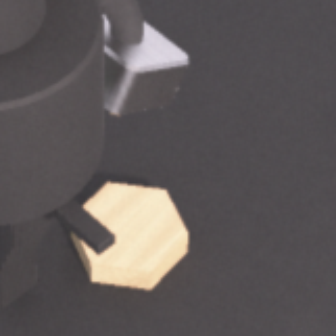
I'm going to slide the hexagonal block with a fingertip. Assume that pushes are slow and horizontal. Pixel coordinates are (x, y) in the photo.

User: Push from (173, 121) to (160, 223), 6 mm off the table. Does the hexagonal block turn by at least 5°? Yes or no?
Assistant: Yes
